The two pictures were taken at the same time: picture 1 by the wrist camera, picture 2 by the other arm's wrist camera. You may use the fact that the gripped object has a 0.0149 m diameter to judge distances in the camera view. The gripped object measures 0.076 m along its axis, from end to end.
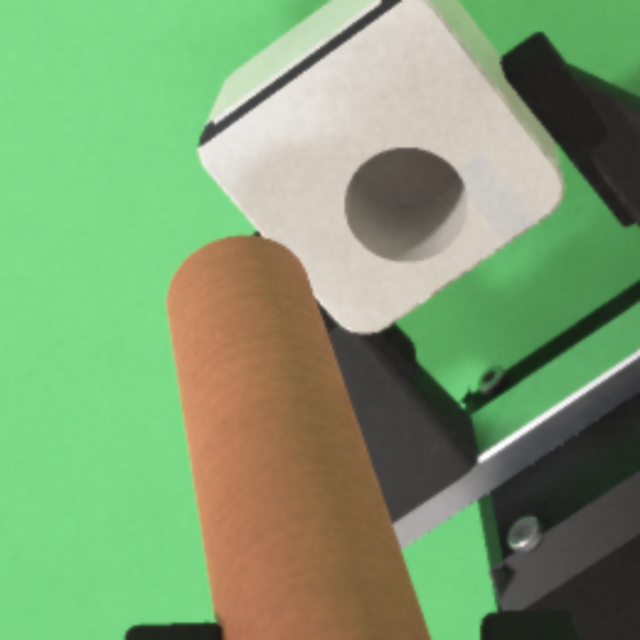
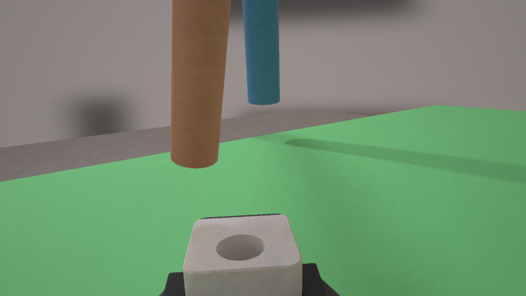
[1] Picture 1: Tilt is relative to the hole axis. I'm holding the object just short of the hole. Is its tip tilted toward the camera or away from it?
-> Toward the camera.
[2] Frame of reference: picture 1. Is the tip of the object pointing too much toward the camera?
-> Yes
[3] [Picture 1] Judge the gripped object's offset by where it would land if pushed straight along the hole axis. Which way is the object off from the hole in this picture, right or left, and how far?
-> Left, 16.9 mm
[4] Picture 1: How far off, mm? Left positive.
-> 16.9 mm
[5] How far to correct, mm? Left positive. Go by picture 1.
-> -16.9 mm
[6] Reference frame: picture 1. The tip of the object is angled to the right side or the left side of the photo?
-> It is angled to the left side.
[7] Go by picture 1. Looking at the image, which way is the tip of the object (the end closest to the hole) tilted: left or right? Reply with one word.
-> left
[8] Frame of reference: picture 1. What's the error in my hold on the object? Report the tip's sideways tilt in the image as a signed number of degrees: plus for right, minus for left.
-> -14.2°
